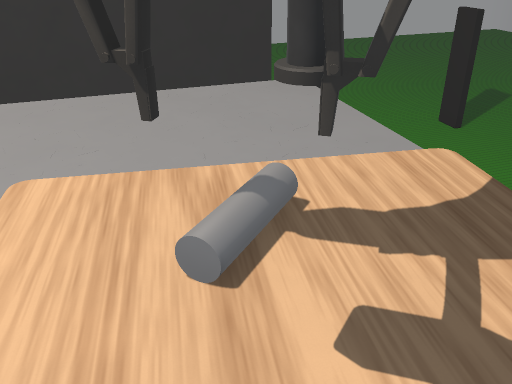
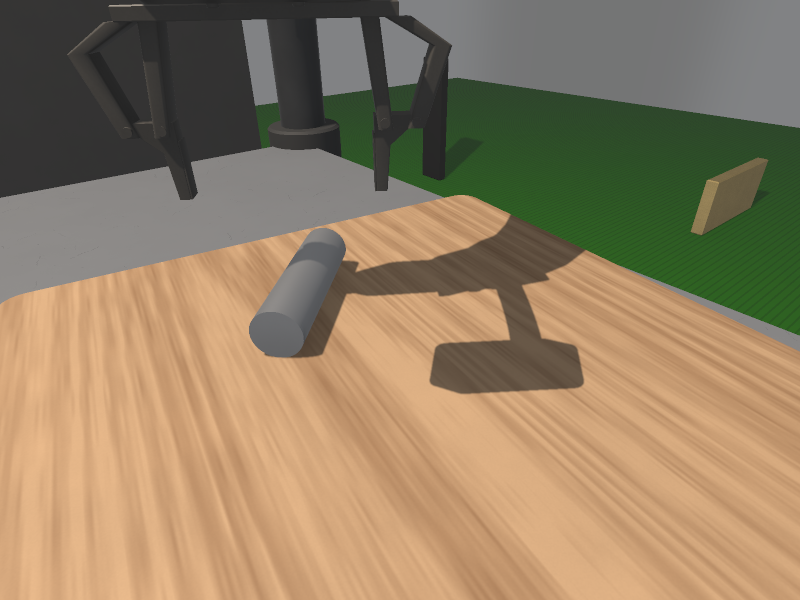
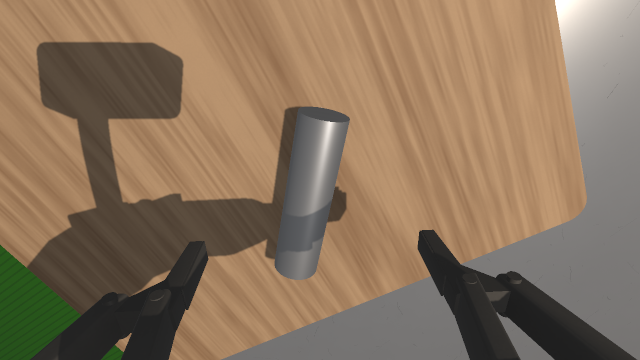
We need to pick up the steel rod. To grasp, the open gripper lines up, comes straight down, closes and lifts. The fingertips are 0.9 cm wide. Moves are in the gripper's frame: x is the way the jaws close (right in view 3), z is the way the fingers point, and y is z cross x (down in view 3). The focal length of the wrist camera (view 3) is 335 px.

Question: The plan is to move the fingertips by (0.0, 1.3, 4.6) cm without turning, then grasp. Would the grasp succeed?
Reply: No.

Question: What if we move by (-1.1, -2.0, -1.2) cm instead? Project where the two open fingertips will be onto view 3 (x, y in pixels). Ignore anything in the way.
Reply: (158, 227) and (405, 215)

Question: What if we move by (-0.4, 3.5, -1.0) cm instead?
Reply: (205, 330) and (408, 318)

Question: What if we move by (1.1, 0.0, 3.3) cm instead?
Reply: (245, 208) and (419, 200)

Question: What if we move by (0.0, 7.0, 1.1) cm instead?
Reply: (234, 343) and (399, 334)
